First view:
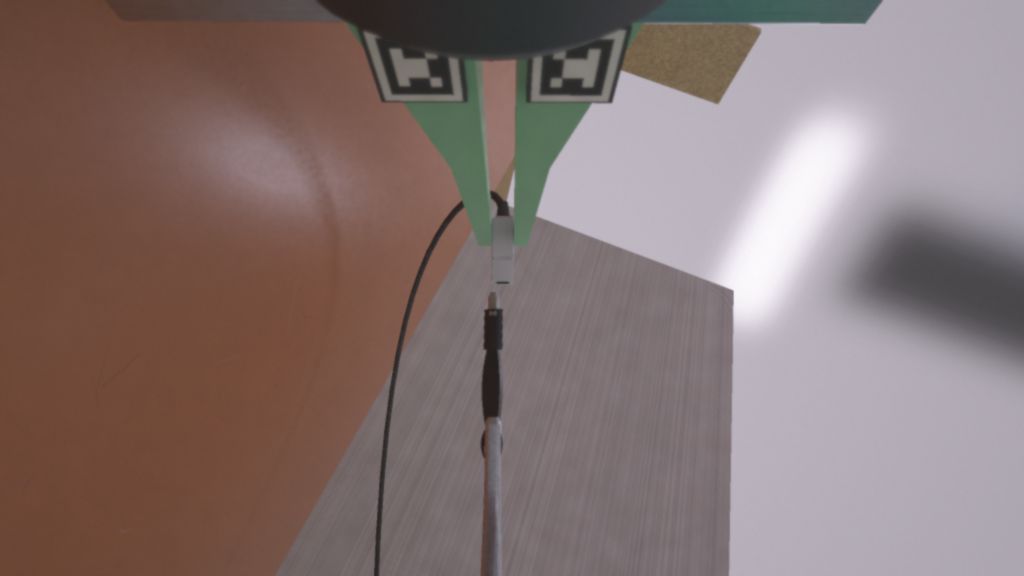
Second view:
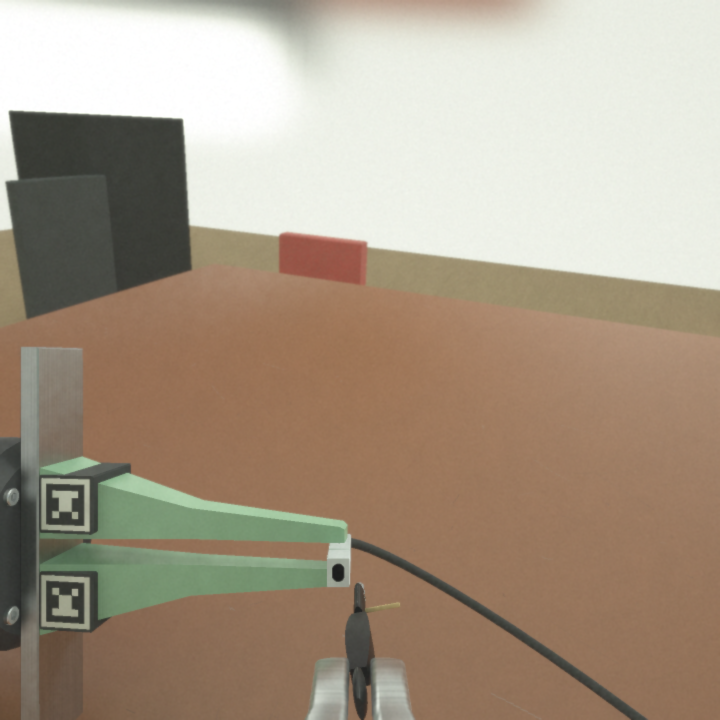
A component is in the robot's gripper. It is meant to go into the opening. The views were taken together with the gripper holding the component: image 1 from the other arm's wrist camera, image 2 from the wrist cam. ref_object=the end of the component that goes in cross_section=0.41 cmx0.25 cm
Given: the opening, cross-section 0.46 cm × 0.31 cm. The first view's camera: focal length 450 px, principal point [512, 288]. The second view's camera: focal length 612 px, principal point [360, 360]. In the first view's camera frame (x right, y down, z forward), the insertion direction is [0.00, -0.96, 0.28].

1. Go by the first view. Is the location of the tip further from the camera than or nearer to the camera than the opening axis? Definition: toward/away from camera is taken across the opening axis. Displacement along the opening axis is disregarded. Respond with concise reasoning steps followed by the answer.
The first view: tip at [493, 292], opening at [502, 282]
The second view: tip at [359, 587], opening at [338, 572]
Let g be the gap along the axis, d the offset away from the first view's camera, and s the offset to the right in the first view
s ≈ -3.0 mm
In the first view it looks 3.4 mm out along the axis: 0.96 g + 0.29 d = 3.4
In the second view it looks 6.0 mm across the axis (right is positive): 1.0 d - 0.07 s = 6.0
Solving: g = 1.8 mm, d = 5.8 mm
=> further

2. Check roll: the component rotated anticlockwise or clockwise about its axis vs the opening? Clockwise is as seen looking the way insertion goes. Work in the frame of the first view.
anticlockwise

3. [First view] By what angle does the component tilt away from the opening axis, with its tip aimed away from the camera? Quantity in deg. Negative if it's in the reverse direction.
0

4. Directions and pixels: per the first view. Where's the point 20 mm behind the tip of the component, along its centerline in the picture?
[493, 349]

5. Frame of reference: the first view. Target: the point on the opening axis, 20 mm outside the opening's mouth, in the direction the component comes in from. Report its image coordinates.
[502, 340]

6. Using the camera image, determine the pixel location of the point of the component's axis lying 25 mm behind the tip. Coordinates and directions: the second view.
[359, 629]

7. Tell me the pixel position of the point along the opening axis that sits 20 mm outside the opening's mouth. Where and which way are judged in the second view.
[335, 602]

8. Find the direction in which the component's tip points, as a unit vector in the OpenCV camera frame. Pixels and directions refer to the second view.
[0.00, 0.00, 1.00]

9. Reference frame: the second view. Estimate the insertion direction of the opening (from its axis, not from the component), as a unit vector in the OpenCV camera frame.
[0.00, 0.00, 1.00]

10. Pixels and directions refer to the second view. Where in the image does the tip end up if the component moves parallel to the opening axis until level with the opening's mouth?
[359, 584]

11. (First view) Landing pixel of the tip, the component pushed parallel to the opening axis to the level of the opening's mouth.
[493, 287]
